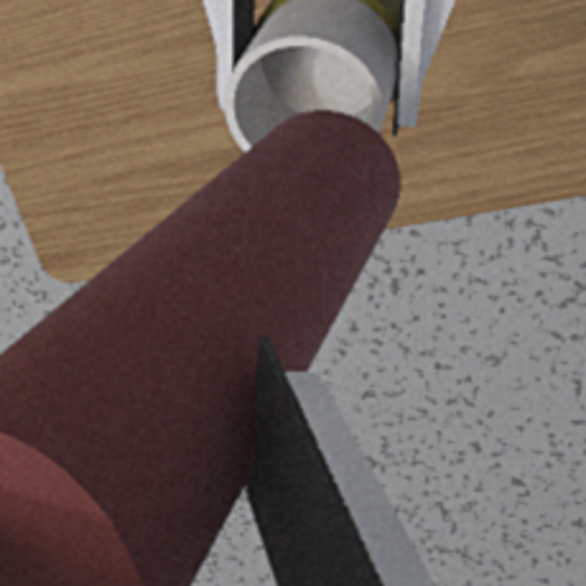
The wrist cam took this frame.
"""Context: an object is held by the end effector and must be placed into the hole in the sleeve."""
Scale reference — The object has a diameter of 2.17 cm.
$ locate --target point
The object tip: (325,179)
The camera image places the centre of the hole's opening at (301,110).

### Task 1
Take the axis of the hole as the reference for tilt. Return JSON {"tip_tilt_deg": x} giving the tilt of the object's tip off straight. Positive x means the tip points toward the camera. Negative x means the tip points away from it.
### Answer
{"tip_tilt_deg": -10.0}

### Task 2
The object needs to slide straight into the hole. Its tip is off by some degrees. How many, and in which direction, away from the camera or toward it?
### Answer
10.0 degrees, away from the camera.

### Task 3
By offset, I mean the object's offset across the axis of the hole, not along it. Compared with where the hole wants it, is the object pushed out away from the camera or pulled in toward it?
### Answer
Pushed out

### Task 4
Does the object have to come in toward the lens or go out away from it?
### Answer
in

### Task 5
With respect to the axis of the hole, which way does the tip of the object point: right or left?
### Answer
right

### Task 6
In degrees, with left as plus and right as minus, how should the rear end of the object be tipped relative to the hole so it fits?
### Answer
-6.7°
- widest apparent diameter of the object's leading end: 149 px
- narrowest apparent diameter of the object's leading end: 135 px
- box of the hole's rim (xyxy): [233, 45, 373, 171]
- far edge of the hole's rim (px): (279,165)
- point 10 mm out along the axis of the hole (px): (289,134)
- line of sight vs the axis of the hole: 25.5°
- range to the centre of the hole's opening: 17.2 cm
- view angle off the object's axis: 19.3°
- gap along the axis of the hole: 16.7 mm
